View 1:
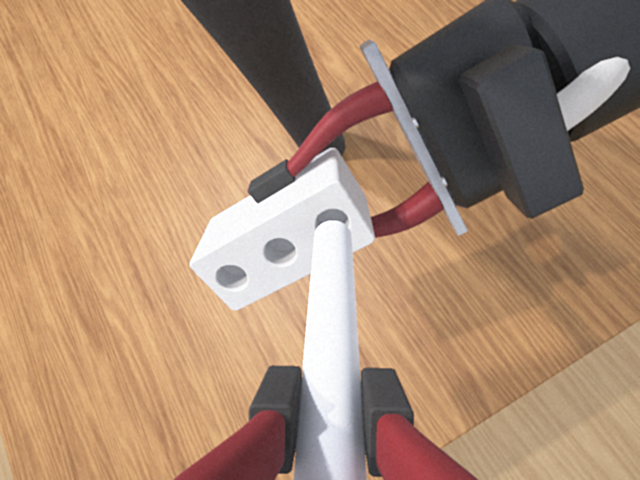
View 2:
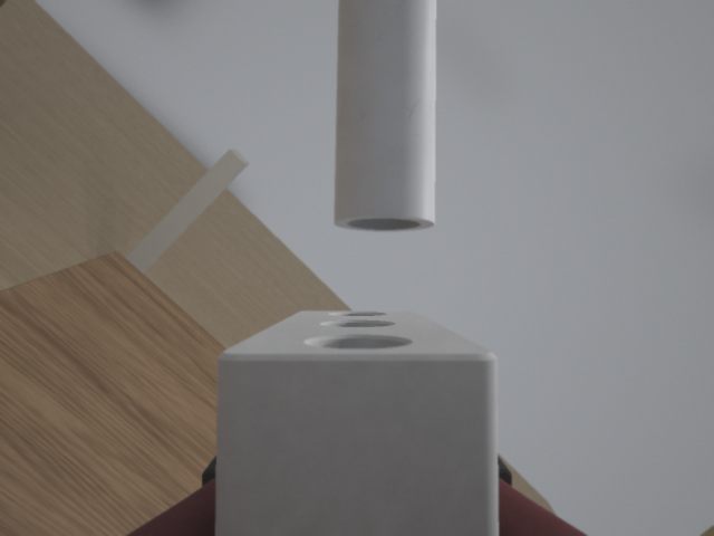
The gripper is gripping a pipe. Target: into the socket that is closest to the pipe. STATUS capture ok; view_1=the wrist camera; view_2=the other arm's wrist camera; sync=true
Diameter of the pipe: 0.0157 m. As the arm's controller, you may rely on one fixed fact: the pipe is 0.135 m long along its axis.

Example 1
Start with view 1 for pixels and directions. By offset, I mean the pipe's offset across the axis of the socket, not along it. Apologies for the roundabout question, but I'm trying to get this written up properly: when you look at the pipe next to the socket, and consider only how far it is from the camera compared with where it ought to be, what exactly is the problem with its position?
It's too close to the camera

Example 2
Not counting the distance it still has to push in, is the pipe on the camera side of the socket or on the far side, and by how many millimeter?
On the camera side, 4.6 mm.

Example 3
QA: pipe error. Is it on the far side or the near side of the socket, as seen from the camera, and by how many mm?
Near side, 4.6 mm

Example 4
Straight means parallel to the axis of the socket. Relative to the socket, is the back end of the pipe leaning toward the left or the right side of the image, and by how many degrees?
Toward the left side, 2 degrees

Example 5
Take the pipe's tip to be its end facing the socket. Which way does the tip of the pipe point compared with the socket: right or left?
Right

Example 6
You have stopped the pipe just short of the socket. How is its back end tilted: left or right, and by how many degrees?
Left, 2°
